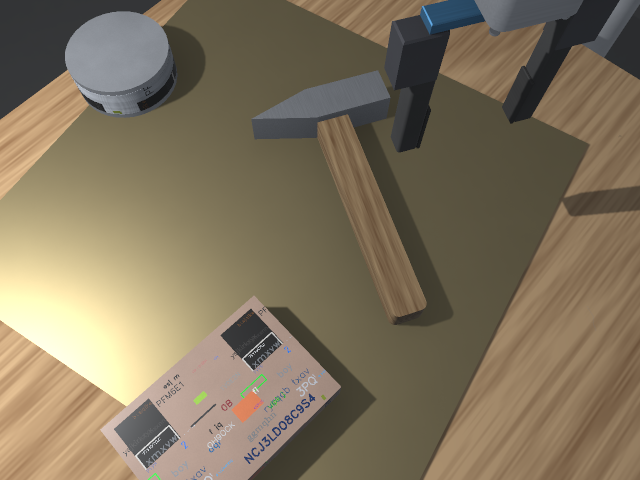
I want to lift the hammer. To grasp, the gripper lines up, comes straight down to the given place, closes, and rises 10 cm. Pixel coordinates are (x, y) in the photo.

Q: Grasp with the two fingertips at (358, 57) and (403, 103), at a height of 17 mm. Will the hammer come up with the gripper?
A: No.
